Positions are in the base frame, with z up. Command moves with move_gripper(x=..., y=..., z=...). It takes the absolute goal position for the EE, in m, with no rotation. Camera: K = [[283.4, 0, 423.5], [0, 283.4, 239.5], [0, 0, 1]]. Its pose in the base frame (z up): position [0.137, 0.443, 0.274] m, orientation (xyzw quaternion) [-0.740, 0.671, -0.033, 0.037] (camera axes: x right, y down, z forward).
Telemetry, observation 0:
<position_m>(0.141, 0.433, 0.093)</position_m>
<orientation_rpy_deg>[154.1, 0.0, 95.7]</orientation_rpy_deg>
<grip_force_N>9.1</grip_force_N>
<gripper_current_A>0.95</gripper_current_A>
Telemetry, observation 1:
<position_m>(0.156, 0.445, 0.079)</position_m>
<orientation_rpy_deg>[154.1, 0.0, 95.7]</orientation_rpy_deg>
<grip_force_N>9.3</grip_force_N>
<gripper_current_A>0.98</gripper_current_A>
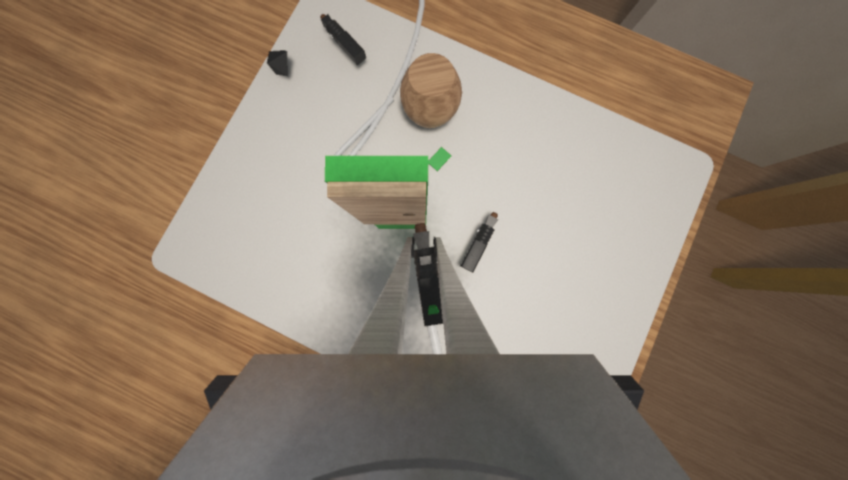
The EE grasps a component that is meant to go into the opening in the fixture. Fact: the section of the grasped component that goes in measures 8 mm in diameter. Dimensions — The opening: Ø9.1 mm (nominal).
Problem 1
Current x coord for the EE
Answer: 0.156

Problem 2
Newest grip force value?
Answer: 9.3 N
